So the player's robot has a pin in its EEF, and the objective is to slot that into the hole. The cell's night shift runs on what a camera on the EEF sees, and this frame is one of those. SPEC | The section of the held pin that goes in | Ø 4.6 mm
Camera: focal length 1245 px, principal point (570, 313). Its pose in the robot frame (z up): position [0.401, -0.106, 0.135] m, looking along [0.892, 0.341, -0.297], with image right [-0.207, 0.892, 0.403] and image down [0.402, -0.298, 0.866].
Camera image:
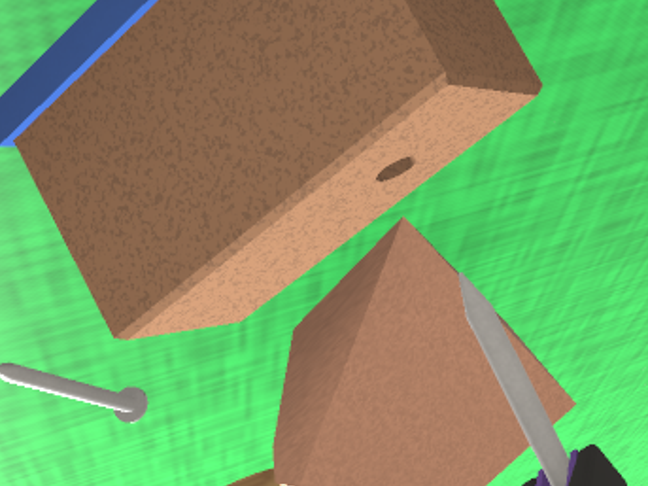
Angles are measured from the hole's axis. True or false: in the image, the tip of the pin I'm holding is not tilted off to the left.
True
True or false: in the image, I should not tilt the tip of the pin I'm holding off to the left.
False
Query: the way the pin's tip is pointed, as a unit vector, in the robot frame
[-0.29, -0.14, -0.95]
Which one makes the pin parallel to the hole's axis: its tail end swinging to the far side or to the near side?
Near side
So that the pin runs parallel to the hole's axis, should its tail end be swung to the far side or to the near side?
Near side
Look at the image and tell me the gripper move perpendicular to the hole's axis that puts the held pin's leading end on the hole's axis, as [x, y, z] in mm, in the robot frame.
[-0.2, -0.8, 0.1]
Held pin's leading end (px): (459, 272)
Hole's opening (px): (396, 168)
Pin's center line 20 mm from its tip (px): (516, 384)
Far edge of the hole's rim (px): (400, 174)
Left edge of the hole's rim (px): (376, 179)
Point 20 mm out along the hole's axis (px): (455, 274)
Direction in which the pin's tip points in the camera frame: [-0.45, -0.89, -0.02]
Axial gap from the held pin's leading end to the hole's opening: 20.0 mm
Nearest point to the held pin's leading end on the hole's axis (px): (455, 274)
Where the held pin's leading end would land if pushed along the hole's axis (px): (401, 167)
